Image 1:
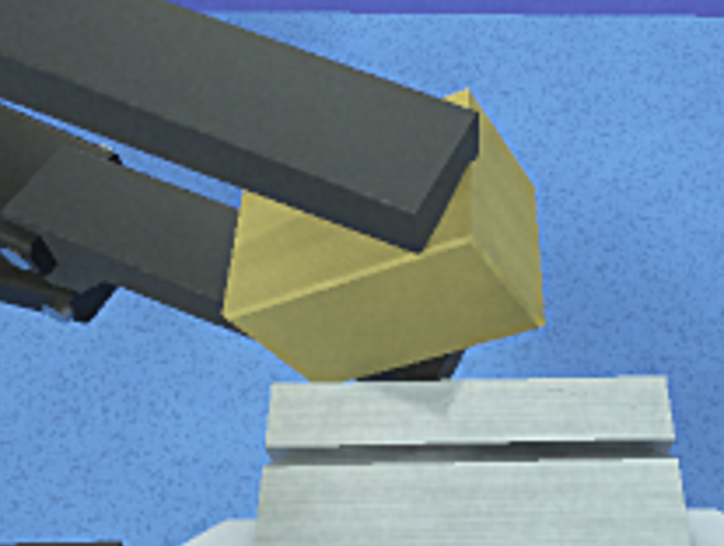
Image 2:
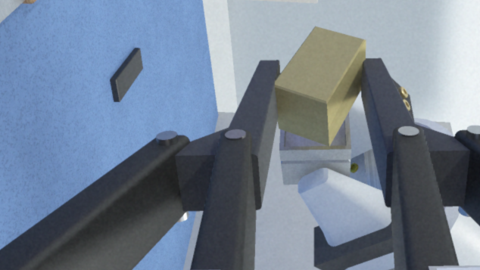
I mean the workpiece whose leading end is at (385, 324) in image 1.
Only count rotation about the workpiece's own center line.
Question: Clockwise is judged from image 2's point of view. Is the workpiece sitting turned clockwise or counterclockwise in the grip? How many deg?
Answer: Clockwise, 26°
